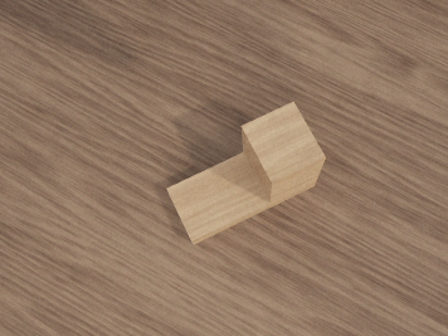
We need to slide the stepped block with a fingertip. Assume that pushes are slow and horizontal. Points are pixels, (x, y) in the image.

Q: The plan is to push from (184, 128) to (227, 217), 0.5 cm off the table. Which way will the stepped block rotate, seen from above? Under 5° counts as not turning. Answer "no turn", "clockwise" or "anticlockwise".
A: anticlockwise

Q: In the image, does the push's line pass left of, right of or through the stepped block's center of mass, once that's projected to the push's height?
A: Left of it

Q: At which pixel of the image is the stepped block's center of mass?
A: (263, 169)
